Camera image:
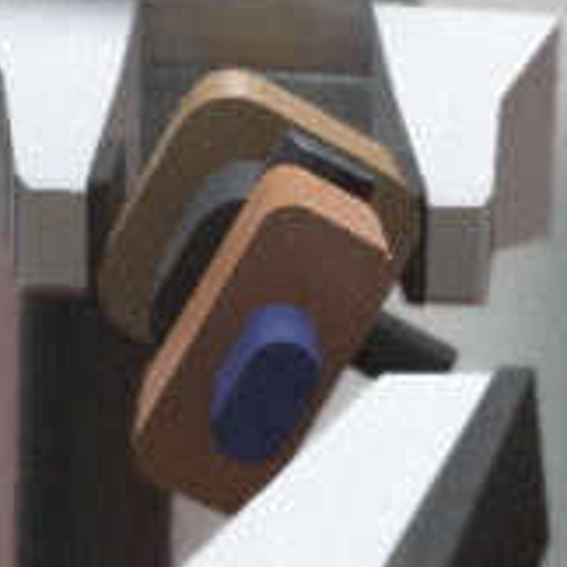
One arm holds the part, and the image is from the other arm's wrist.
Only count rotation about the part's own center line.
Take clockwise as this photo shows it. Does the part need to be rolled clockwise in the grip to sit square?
No
